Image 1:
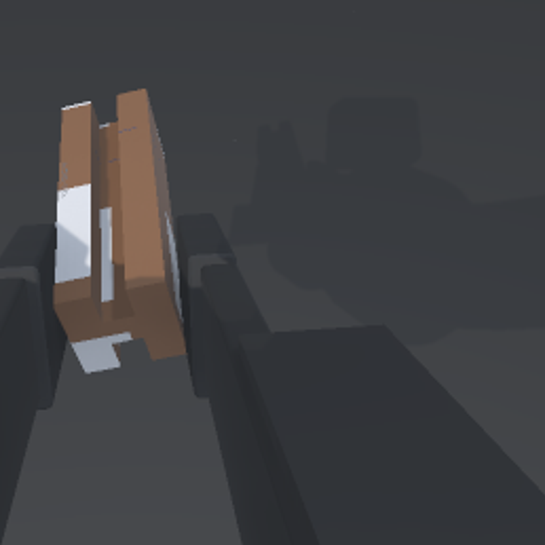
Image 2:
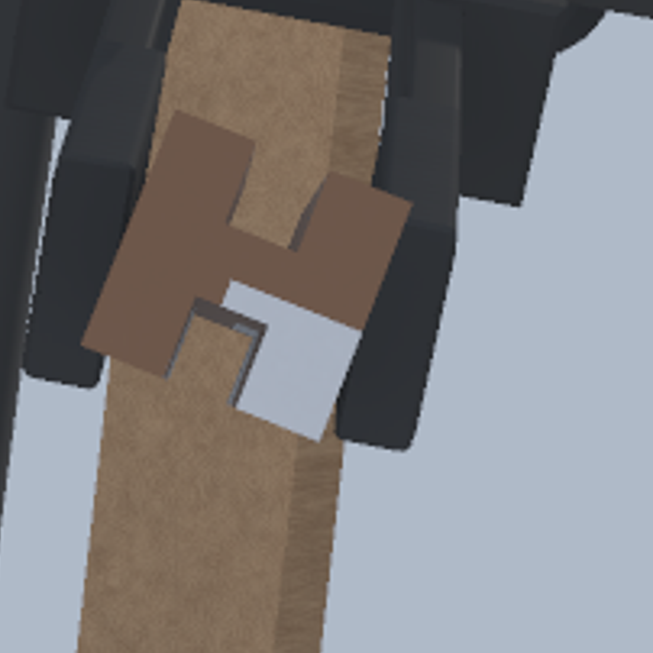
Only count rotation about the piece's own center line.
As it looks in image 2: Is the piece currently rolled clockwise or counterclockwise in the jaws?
Clockwise

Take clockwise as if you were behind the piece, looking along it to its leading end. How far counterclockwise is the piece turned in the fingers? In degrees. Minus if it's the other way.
10.8

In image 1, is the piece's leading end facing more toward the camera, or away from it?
Away
